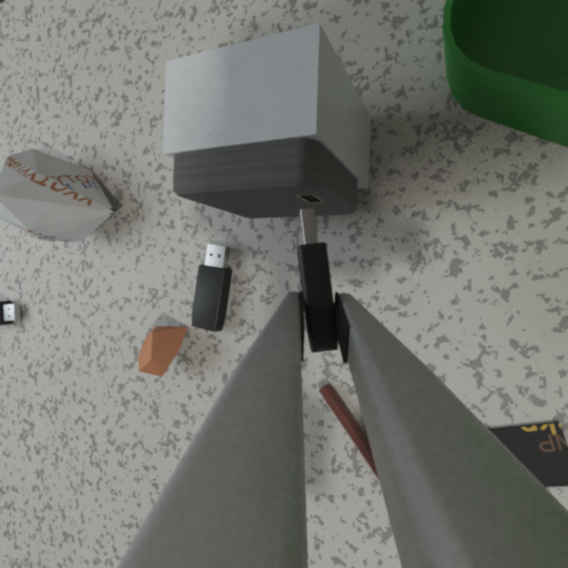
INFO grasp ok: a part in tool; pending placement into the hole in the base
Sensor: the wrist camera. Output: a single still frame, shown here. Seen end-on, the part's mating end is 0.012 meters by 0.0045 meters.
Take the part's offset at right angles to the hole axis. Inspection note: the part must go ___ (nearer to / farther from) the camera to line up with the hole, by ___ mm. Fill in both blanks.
Farther from, 12.6 mm
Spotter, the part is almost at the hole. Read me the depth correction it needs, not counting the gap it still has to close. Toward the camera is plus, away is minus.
-12.6 mm
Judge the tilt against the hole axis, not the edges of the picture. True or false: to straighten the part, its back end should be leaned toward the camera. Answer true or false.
false
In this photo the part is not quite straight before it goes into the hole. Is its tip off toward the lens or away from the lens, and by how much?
Away from the lens, 2.8°
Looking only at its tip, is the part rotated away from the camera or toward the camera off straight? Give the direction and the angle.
Away from the camera, 2.8°
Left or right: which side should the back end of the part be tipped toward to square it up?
Left
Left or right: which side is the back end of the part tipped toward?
Right
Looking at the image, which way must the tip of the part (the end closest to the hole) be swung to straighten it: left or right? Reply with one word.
right
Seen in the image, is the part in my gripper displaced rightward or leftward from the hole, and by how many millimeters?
Leftward, 1.4 mm
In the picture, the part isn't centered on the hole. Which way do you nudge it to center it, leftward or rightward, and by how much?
Rightward, 1.4 mm
